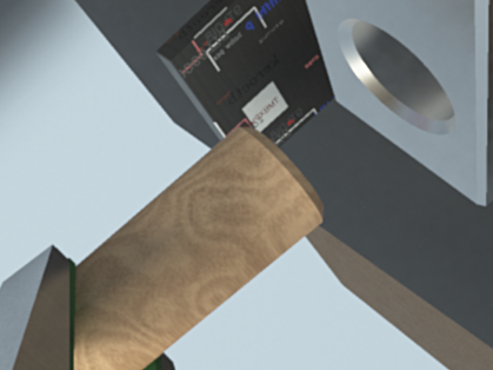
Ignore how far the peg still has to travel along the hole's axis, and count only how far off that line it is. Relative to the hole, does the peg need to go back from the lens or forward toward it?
Forward toward the lens, 1.7 mm.

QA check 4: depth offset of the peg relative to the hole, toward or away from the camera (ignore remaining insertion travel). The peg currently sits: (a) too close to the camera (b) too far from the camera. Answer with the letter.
b

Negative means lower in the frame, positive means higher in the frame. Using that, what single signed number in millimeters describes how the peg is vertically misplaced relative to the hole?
+0.9 mm

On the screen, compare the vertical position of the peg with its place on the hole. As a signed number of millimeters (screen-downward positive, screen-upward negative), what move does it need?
+0.9 mm

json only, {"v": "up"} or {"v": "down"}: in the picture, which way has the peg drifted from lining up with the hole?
{"v": "up"}

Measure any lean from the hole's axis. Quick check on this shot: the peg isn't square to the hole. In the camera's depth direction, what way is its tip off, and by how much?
Toward the camera, 1.5°

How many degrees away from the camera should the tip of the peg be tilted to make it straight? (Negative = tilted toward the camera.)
1.5°

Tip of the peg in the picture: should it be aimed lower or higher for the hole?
higher
